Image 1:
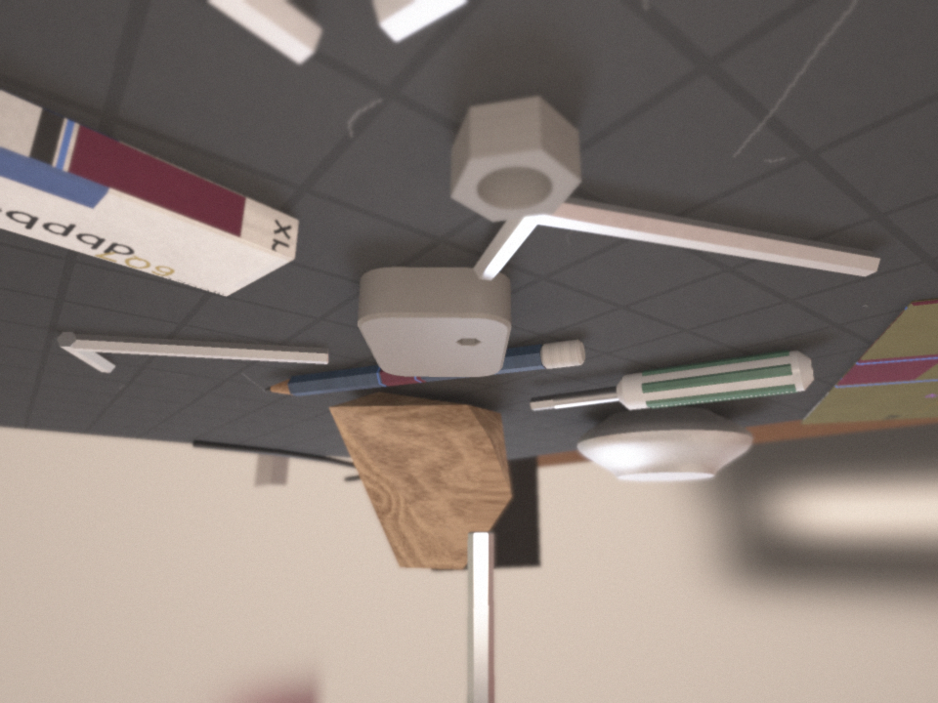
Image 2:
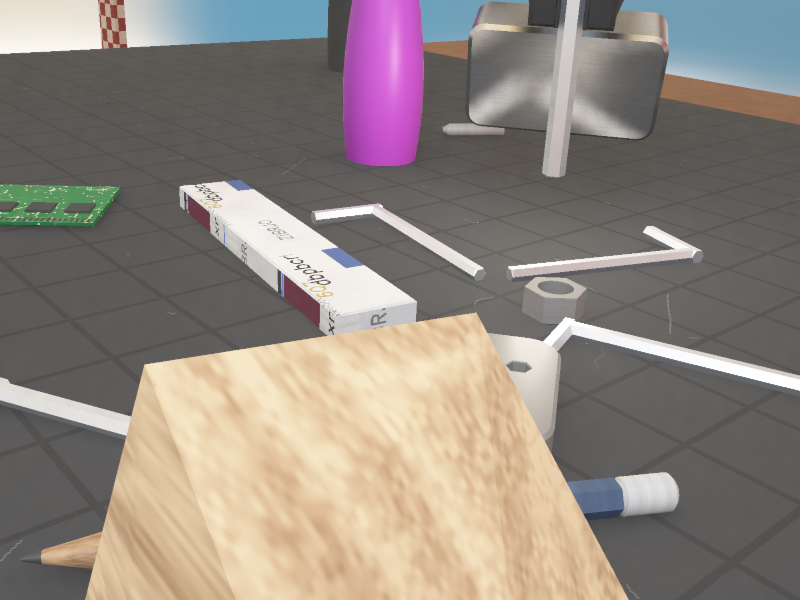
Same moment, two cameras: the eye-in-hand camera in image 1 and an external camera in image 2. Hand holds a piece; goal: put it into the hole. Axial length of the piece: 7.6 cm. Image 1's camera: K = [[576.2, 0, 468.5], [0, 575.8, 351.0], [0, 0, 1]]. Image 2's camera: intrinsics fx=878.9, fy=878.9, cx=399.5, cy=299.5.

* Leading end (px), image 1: [480, 531]
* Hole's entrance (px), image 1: [468, 342]
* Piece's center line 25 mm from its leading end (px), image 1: [480, 673]
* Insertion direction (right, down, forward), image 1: [0.01, -0.95, 0.30]
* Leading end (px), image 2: [553, 175]
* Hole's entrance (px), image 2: [518, 366]
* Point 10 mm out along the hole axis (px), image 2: [523, 327]
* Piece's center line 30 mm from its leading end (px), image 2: [569, 36]
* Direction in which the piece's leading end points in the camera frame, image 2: [-0.05, 0.92, 0.39]
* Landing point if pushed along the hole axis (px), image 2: [533, 348]
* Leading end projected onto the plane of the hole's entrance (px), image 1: [480, 326]
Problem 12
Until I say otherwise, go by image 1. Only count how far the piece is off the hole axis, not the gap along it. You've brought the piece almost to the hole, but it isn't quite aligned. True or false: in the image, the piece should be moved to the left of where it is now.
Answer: True
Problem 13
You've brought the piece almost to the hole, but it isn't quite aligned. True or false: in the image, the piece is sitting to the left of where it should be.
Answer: False
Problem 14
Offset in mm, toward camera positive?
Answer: 10.8 mm
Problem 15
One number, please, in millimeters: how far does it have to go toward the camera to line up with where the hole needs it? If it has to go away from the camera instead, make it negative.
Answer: -10.8 mm
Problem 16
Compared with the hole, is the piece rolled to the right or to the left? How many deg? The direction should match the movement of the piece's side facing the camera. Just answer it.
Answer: 0 degrees
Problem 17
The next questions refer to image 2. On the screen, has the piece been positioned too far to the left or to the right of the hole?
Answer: It has been positioned too far to the right.
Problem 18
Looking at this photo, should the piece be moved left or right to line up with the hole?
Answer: It should be moved left.
